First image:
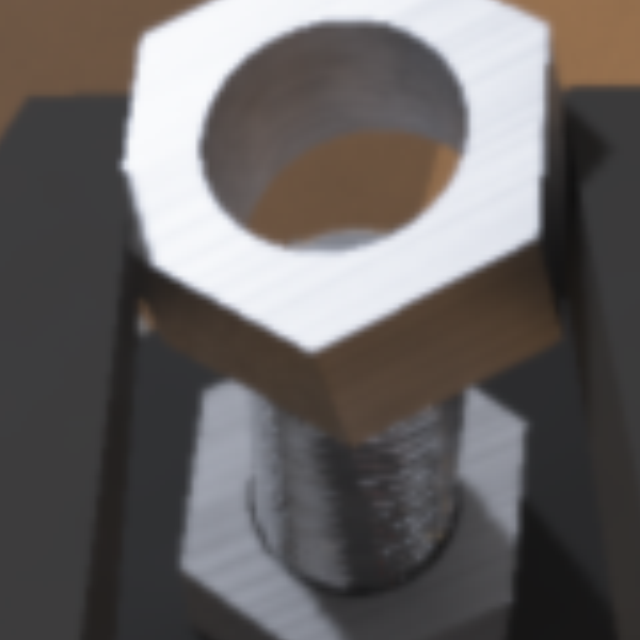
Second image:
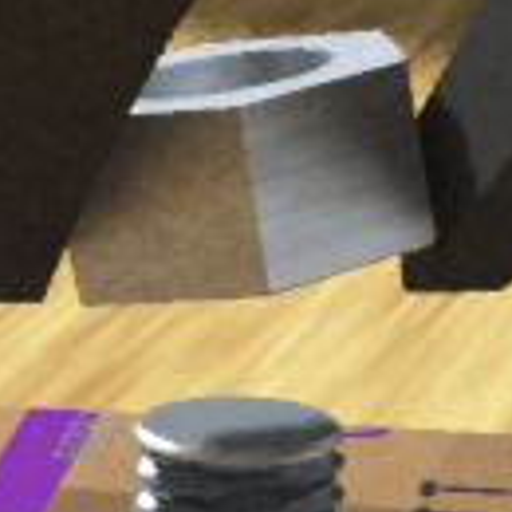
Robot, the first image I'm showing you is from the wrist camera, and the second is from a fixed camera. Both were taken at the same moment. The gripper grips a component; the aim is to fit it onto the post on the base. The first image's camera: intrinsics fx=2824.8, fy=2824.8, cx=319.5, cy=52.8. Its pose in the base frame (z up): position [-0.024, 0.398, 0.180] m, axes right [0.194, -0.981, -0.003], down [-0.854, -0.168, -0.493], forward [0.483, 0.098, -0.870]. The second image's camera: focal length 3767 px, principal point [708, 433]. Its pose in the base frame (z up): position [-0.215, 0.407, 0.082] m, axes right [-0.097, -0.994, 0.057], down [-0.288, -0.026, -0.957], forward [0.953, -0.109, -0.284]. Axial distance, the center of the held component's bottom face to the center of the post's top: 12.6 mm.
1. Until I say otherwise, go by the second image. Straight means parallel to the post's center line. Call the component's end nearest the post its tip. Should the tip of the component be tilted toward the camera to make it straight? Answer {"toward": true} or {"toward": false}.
{"toward": false}
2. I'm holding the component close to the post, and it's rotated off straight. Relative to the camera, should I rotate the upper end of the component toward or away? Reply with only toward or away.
toward
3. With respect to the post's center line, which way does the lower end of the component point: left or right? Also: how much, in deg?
11° right
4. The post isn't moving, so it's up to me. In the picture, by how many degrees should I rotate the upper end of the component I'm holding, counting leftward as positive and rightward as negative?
-11°
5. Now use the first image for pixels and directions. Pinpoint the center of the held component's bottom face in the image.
[370, 241]
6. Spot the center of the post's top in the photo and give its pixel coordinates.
[358, 327]
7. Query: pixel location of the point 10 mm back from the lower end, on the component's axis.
[343, 162]
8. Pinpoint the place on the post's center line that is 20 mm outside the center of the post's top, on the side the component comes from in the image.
[361, 196]
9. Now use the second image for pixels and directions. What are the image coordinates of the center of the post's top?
[239, 423]
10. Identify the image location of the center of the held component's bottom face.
[250, 255]
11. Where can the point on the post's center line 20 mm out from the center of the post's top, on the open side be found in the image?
[245, 158]
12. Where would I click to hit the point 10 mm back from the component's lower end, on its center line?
[227, 122]
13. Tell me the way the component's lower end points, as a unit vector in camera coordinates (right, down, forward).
[0.13, 0.95, 0.27]
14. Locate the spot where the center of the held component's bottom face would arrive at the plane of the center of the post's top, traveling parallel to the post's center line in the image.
[246, 420]
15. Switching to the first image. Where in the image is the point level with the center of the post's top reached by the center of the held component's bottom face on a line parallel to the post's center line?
[367, 320]
